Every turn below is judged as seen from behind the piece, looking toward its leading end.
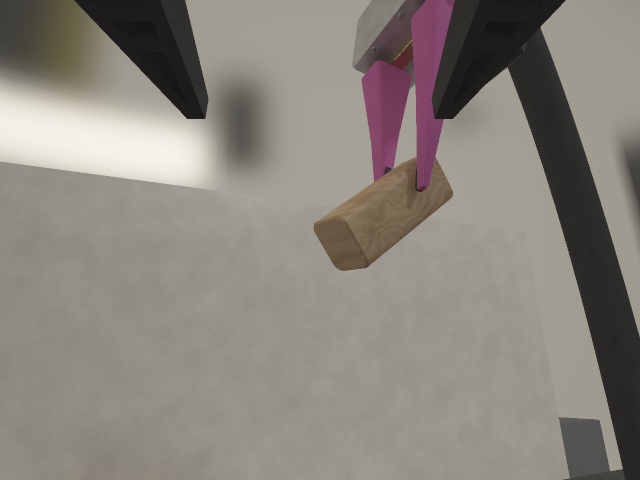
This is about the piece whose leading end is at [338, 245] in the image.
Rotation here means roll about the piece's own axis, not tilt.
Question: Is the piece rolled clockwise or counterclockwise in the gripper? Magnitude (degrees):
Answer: counterclockwise, 11°
